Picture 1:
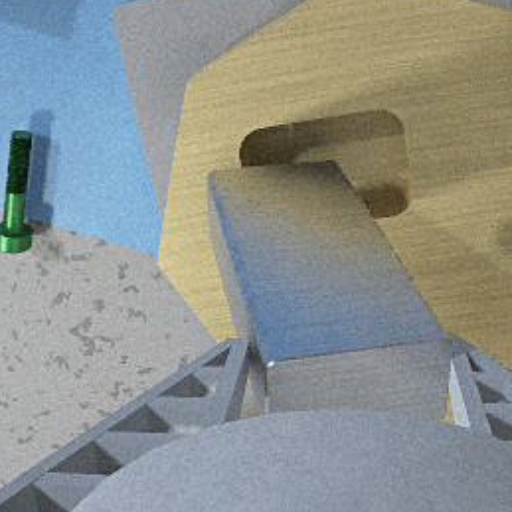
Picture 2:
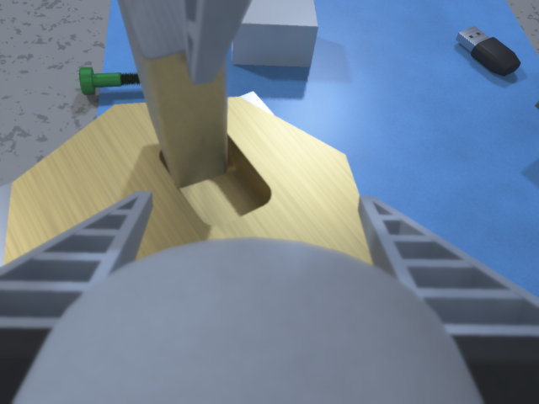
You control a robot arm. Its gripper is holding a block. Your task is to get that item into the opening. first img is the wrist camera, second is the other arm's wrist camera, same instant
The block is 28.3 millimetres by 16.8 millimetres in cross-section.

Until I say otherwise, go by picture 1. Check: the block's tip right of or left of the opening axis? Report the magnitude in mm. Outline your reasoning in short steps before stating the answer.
Tip at (273, 200), opening at (326, 172)
Gap along the axis ≈ 4.7 mm
Pushed straight in, it lands at (275, 193)
Its miss has a component of 46.4 px left
Scale that way ≈ 4.63 px/mm
Offset = 46.4 / 4.63 = 10.0 mm
=> left, 10.0 mm
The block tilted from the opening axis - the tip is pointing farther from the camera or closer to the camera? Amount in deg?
closer, 4 degrees
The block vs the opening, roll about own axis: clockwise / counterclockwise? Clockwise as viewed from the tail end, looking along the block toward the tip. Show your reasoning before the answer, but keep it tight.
Across its tip, its midline runs from (207, 207) to (338, 195)
Matched to the opening, that would run from (209, 218) to (337, 184)
So it's rolled about 10° clockwise
=> clockwise
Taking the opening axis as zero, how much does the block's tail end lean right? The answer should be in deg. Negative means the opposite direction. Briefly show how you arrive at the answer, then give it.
Tip at (273, 200)
50 mm back along its center line: (331, 330)
If it were straight, that would be at (247, 300)
The difference has a component of 88.9 px right
At about 6.23 px/mm, that's 88.9 / 6.23 = 14.3 mm
Its tail end leans asin(14.3 / 50) = 17° that way, so its tip points left
=> 17
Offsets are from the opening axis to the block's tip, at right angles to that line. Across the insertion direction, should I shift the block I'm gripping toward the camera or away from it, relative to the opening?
I should shift it toward the camera.
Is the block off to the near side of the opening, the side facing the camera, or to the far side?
far
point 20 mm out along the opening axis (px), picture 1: (323, 202)
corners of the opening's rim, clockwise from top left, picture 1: (234, 133), (401, 105), (416, 213), (256, 237)
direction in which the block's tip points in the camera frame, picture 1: [-0.28, -0.58, 0.77]
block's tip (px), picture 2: (187, 141)
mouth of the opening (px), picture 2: (214, 173)
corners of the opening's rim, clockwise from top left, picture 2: (152, 149), (219, 123), (279, 198), (208, 231)
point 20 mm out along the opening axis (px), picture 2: (215, 128)
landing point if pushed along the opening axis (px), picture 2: (188, 151)
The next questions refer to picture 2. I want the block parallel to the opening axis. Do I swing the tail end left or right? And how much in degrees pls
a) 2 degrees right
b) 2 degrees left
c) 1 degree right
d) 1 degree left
a
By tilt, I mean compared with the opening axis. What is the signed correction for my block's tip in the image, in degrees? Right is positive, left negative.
-2°
